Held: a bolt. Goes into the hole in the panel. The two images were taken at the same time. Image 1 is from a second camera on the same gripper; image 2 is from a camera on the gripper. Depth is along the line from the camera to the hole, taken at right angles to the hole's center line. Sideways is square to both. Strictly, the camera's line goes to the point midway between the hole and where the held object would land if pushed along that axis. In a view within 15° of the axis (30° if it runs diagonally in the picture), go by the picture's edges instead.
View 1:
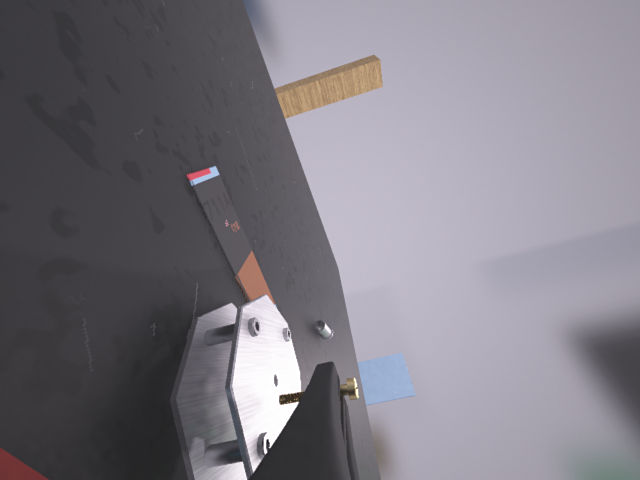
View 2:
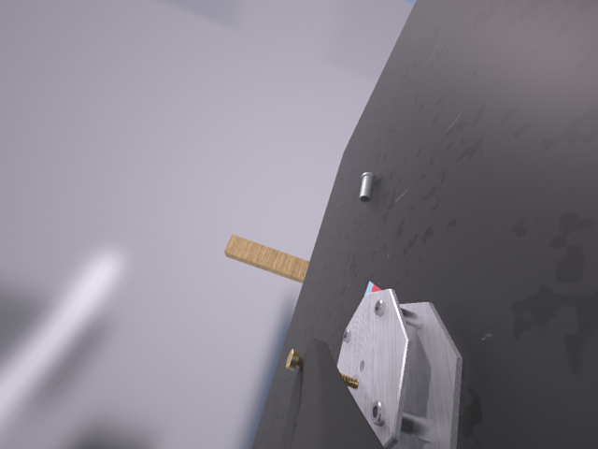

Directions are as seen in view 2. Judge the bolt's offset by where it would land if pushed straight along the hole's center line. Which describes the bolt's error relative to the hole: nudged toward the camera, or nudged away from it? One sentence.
It's nudged toward the camera.

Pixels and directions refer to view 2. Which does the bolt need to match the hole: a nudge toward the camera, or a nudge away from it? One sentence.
It needs a nudge away from the camera.

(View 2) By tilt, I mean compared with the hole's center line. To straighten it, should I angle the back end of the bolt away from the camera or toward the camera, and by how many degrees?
Away from the camera, 2 degrees

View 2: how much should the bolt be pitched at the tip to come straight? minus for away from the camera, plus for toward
+2°

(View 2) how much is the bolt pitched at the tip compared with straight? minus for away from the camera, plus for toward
-2°

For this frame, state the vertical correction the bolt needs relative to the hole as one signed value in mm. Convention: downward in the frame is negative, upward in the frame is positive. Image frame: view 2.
+5.8 mm

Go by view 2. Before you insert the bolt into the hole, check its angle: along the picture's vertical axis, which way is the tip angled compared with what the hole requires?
Down
